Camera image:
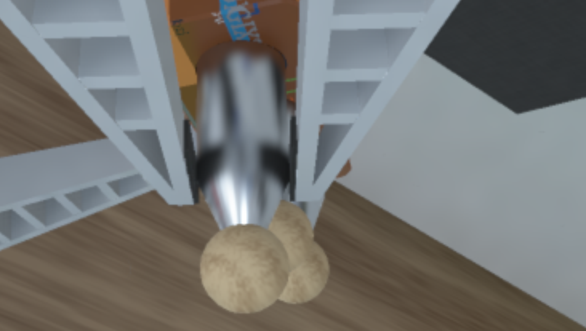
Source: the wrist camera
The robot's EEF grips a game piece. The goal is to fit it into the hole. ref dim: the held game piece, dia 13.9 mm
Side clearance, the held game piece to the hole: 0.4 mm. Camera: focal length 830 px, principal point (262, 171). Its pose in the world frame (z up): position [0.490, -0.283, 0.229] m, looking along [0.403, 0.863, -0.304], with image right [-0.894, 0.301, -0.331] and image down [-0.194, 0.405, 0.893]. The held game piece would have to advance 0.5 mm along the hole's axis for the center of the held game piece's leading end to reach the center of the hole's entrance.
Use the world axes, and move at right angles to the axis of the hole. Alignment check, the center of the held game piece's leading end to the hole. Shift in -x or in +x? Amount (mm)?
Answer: 0 mm

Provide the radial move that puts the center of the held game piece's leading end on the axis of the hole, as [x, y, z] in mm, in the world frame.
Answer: [0.5, 1.9, 0.2]

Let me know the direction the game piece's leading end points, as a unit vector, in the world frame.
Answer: [0.38, 0.02, -0.92]

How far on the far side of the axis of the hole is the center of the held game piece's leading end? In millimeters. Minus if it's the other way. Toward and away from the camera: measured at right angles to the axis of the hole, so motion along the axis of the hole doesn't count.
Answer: -2

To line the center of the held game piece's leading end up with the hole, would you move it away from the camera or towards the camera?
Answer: away

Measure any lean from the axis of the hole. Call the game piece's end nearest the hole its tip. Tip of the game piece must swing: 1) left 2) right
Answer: 1
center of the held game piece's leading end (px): (241, 64)
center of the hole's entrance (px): (241, 68)
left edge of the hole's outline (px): (195, 72)
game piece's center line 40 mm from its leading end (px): (245, 309)
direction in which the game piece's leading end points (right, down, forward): [-0.03, -0.89, 0.45]
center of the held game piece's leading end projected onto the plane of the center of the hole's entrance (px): (240, 61)
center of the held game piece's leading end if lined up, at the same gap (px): (241, 71)
